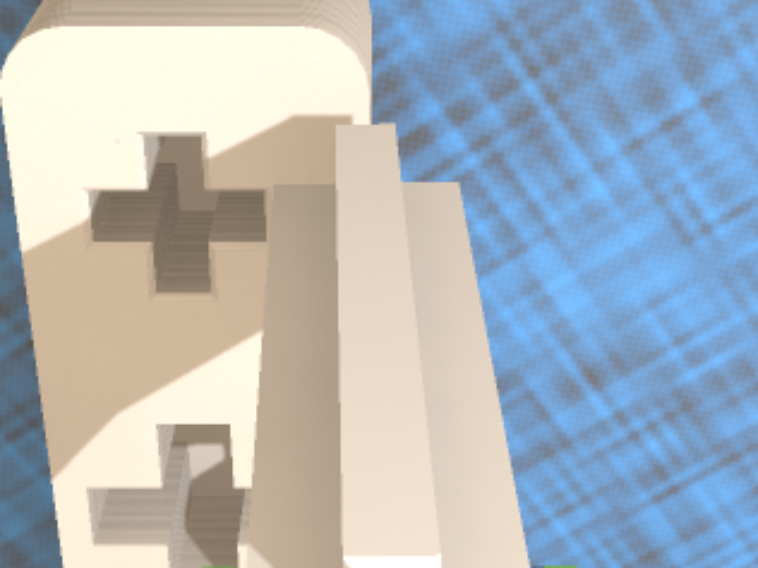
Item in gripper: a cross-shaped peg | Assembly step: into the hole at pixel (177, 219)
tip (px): (365, 206)
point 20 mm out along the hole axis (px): (160, 278)
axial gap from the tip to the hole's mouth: 10.6 mm
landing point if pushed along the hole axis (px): (366, 177)
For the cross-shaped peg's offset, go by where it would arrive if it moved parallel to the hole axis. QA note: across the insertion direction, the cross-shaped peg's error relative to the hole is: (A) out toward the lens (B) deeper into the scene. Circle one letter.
A
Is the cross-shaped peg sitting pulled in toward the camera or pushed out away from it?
Pulled in toward the camera, 12.4 mm.
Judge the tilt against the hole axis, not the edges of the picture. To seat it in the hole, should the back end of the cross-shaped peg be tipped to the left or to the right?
left
